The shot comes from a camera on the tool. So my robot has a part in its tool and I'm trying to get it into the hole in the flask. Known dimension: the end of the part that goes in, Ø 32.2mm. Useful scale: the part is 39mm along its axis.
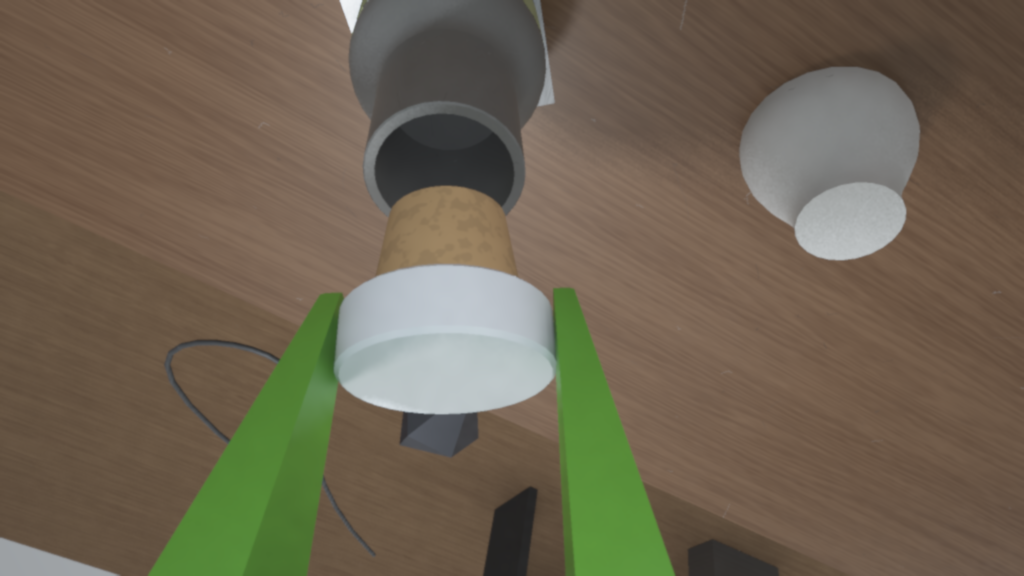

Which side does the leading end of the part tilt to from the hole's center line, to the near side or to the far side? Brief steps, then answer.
Leading end at [447, 222]
30 mm back along its center line: [447, 339]
If it were straight, that would be at [445, 315]
The difference has a component of 27.8 px to the far side
At about 3.3 px/mm, that's 27.8 / 3.3 = 8.4 mm
Its rear end leans asin(8.4 / 30) = 16° that way, so its leading end points to the near side
Answer: near side
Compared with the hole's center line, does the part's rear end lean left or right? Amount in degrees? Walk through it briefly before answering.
Leading end at [447, 222]
30 mm back along its center line: [447, 339]
If it were straight, that would be at [445, 315]
The difference has a component of 3.1 px right
At about 4.89 px/mm, that's 3.1 / 4.89 = 0.6 mm
Its rear end leans asin(0.6 / 30) = 1° that way, so its leading end points left
Answer: right, 1°
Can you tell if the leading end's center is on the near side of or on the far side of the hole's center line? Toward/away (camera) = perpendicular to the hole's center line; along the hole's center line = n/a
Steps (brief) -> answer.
Leading end at [447, 222], hole at [445, 176]
Gap along the axis ≈ 9.1 mm
Pushed straight in, it lands at [448, 199]
Its miss has a component of 22.9 px to the far side
Scale that way ≈ 3.44 px/mm
Offset = 22.9 / 3.44 = 6.7 mm
Answer: far side
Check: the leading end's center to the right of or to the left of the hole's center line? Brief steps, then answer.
Leading end at [447, 222], hole at [445, 176]
Gap along the axis ≈ 9.1 mm
Pushed straight in, it lands at [448, 199]
Its miss has a component of 4.0 px right
Scale that way ≈ 4.19 px/mm
Offset = 4.0 / 4.19 = 1.0 mm
Answer: right
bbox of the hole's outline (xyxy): [374, 113, 514, 230]
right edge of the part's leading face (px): [505, 224]
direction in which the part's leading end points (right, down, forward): [-0.05, -0.87, 0.49]
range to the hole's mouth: 15.7 cm
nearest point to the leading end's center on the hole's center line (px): [444, 199]
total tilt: 16°
